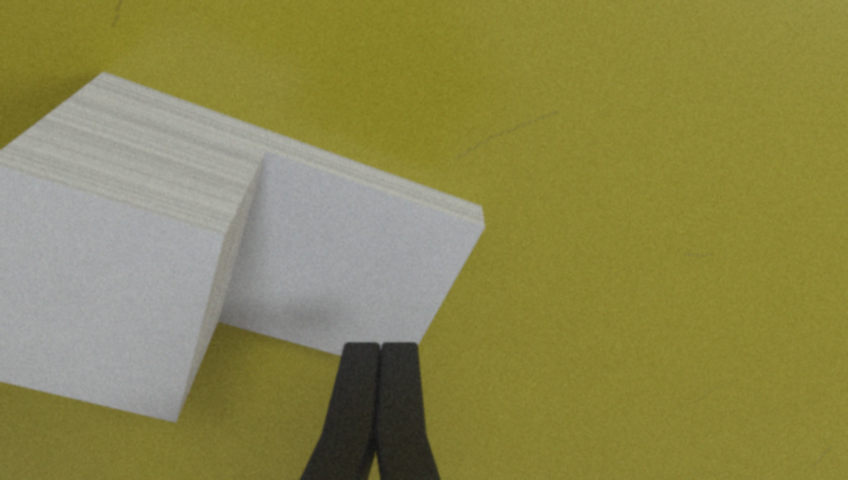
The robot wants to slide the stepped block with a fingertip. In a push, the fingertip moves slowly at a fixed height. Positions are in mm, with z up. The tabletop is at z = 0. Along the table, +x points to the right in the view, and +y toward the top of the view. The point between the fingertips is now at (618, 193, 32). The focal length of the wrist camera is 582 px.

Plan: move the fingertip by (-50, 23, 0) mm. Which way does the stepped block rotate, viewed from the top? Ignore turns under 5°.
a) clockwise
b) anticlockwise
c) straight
c

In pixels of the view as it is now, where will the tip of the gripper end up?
(162, 285)

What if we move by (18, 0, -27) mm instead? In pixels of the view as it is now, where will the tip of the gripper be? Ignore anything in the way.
(449, 287)

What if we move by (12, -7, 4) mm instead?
(428, 386)

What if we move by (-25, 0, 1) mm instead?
(283, 359)

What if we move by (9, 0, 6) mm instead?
(414, 373)

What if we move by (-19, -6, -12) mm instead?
(315, 338)

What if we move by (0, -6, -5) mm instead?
(383, 357)
